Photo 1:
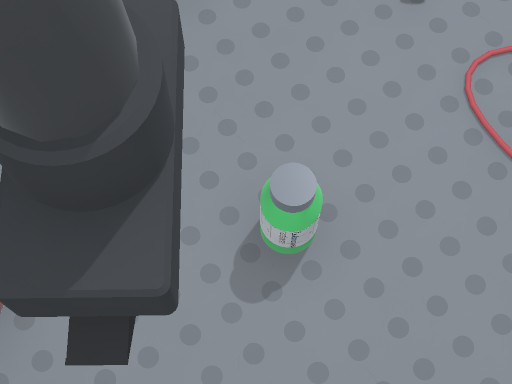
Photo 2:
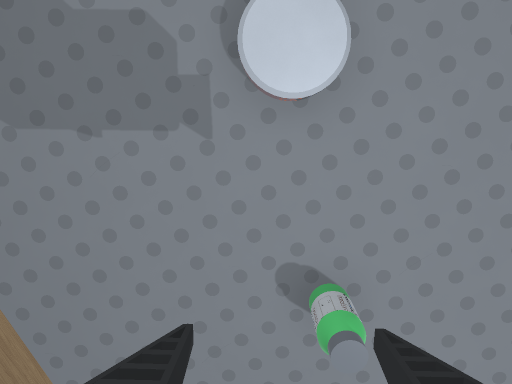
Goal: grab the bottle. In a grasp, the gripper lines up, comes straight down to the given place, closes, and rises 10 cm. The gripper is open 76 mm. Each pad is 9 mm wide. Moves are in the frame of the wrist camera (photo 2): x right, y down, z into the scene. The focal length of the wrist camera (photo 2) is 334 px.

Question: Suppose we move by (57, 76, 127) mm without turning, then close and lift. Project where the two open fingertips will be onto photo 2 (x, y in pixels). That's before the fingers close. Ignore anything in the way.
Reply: (294, 361) and (389, 363)

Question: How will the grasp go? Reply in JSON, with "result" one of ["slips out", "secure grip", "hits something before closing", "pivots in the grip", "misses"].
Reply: {"result": "slips out"}

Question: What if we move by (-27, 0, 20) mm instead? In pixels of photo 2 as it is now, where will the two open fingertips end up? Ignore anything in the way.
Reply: (144, 316) and (302, 320)

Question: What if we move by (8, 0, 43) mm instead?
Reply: (222, 300) and (361, 304)

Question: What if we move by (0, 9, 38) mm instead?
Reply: (206, 319) and (348, 323)

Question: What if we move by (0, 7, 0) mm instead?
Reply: (193, 350) and (374, 355)
